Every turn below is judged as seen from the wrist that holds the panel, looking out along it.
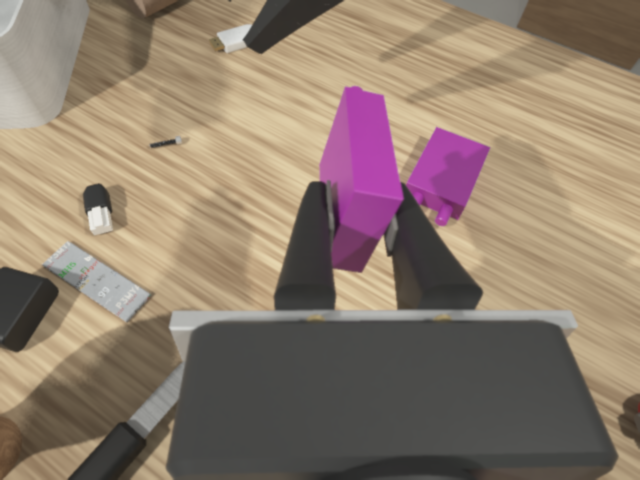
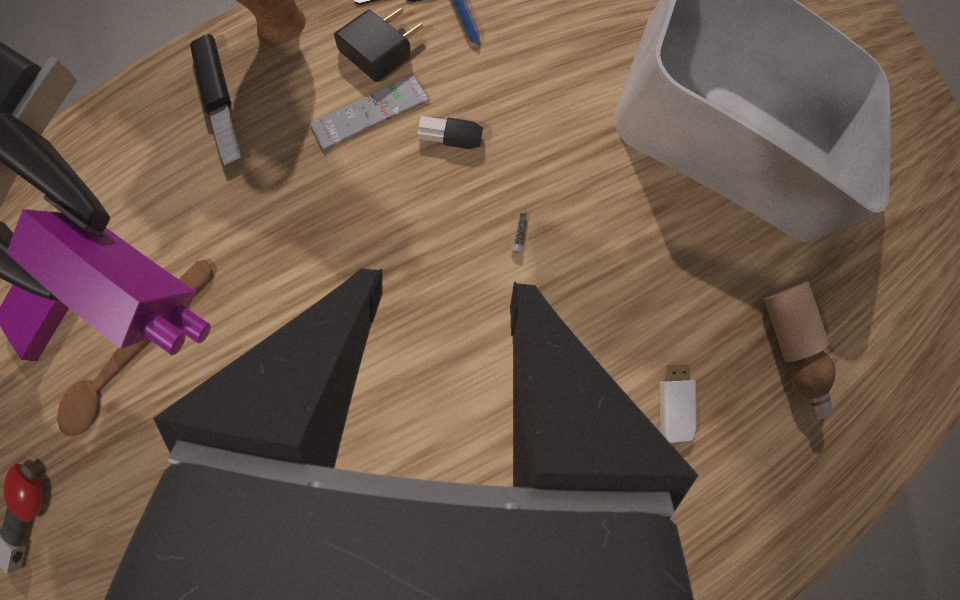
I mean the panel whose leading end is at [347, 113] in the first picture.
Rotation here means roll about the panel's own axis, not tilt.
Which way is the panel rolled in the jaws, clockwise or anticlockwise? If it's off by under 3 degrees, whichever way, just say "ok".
Clockwise
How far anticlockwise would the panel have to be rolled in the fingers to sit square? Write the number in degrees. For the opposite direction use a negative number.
+12
